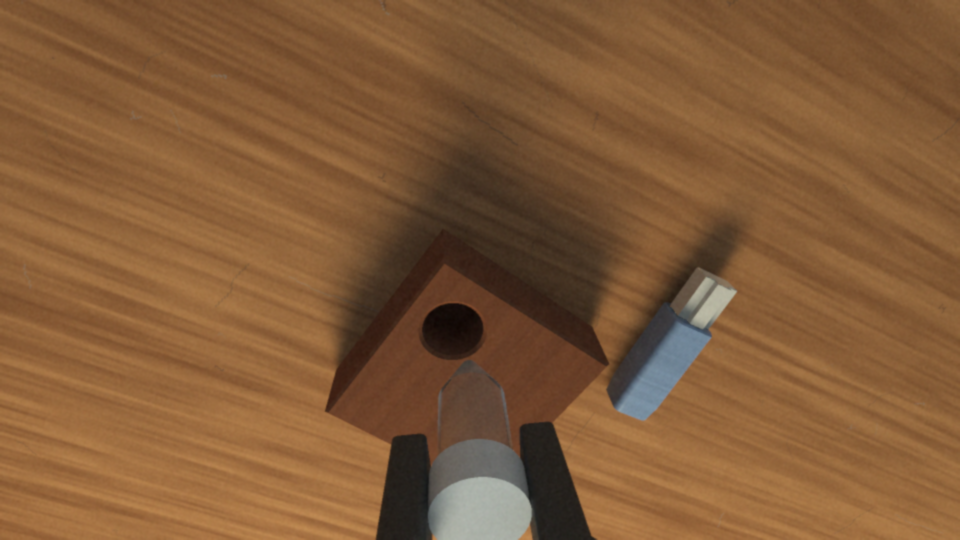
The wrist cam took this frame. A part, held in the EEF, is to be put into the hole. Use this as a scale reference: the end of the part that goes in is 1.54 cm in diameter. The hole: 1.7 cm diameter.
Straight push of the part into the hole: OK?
Not yet. Shift the part 4 mm to the left and 1 mm nearer to the camera. Then guide it straight in.
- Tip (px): (469, 366)
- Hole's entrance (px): (452, 331)
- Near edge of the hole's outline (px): (451, 304)
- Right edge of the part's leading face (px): (476, 365)
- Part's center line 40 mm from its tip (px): (477, 486)
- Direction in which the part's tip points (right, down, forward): [-0.06, -0.41, 0.91]
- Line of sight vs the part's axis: 34 degrees
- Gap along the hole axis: 15 mm
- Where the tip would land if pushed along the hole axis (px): (466, 334)
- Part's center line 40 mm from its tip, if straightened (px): (479, 489)
